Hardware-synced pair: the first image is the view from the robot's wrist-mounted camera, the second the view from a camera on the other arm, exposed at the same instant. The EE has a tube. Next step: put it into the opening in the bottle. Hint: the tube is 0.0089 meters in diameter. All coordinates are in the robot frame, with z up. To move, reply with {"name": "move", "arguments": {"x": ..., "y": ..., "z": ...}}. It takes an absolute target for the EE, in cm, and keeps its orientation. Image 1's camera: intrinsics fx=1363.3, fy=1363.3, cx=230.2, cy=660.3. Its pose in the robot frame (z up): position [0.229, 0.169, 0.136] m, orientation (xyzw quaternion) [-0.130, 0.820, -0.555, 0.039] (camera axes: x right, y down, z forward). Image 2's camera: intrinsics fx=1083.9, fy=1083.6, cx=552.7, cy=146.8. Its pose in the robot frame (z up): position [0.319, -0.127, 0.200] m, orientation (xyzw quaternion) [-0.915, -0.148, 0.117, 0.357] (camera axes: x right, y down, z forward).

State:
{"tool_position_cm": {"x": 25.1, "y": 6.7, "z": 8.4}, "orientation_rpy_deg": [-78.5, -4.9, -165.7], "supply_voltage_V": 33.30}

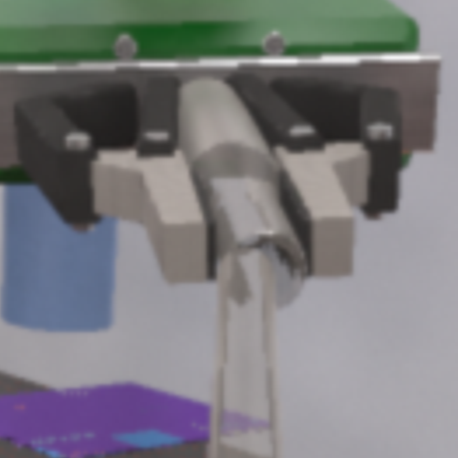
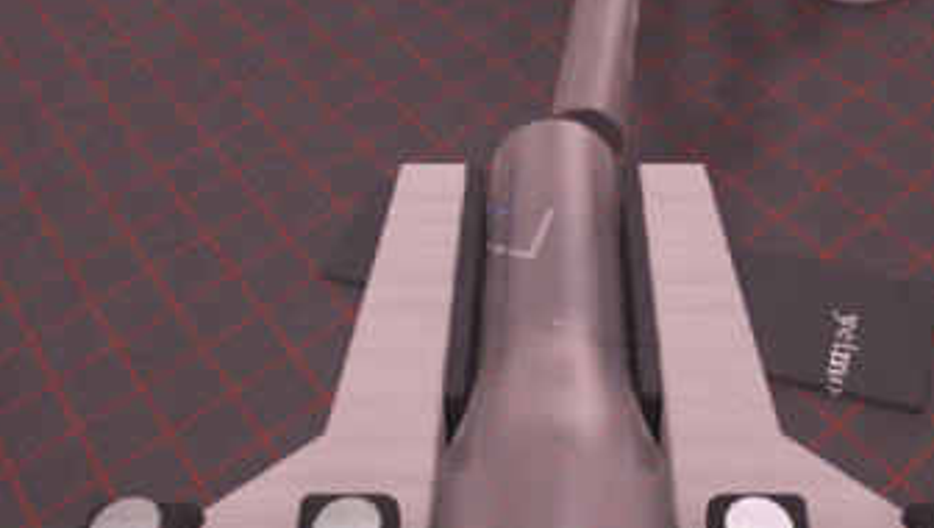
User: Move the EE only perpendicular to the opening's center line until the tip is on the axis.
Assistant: {"name": "move", "arguments": {"x": 24.8, "y": 6.5, "z": 8.3}}
